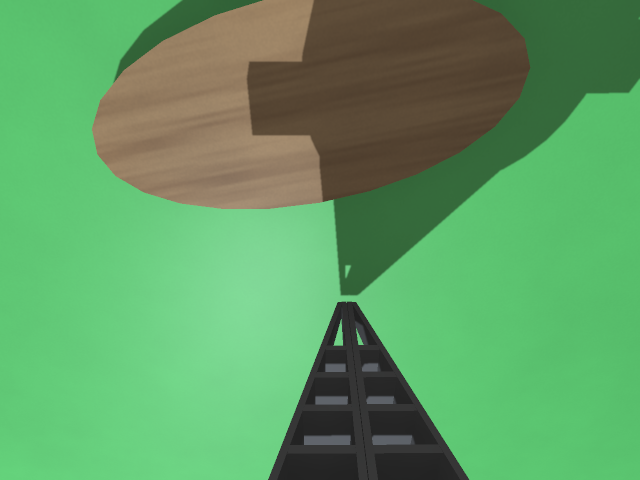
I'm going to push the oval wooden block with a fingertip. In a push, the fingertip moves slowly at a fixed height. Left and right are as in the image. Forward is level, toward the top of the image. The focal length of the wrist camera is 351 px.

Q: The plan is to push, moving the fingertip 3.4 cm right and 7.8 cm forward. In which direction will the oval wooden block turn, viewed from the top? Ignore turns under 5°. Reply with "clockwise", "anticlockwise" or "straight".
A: anticlockwise

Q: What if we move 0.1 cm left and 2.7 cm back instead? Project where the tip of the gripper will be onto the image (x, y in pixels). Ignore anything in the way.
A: (343, 356)

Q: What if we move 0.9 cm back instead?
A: (345, 325)
